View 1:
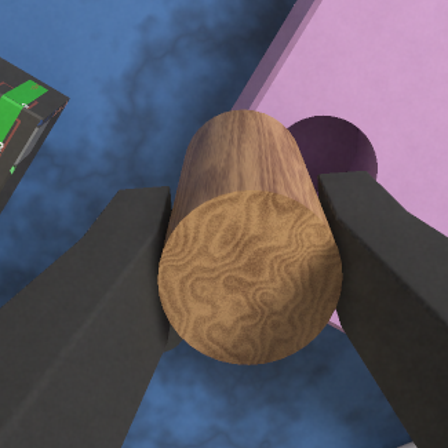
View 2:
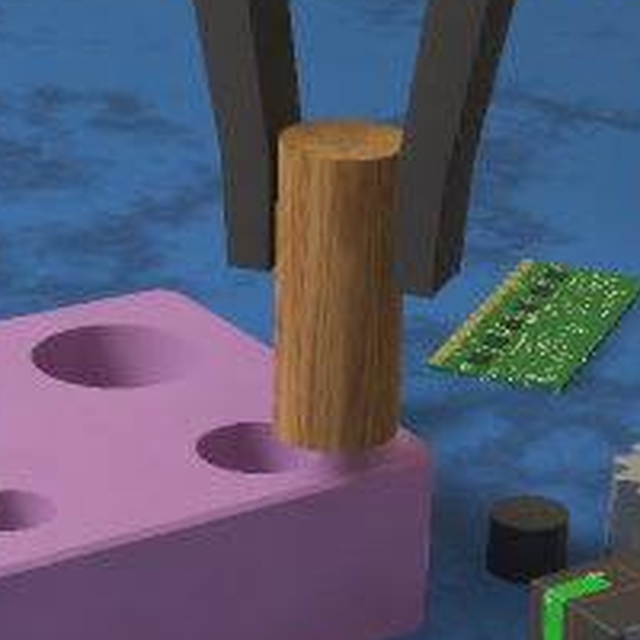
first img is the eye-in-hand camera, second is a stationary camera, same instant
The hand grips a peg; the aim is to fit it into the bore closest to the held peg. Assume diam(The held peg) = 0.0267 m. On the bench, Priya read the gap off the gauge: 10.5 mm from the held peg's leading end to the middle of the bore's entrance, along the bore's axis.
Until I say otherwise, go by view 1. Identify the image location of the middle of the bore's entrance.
(322, 170)
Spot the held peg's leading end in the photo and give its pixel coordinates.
(243, 167)
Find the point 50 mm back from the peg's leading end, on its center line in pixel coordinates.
(248, 242)
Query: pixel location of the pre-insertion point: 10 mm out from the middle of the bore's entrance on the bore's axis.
(326, 181)
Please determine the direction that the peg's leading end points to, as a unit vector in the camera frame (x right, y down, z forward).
[-0.08, -0.17, 0.98]
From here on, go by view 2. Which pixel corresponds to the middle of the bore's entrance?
(259, 447)
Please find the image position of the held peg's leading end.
(335, 426)
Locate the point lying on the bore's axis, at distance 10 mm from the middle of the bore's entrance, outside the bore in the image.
(261, 405)
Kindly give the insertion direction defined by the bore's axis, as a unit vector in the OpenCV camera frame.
[-0.12, 0.94, 0.31]
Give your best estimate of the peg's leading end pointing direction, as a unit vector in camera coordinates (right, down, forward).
[-0.10, 0.94, 0.32]
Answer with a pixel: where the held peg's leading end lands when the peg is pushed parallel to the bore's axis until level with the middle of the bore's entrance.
(333, 471)
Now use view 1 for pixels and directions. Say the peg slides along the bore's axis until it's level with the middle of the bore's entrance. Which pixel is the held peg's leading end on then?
(242, 156)
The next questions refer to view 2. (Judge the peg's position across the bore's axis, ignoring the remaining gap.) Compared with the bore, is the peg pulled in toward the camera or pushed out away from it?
Pulled in
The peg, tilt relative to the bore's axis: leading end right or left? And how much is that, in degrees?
Right, 1°
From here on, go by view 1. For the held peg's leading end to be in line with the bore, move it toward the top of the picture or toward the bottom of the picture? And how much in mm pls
Down, 3.9 mm
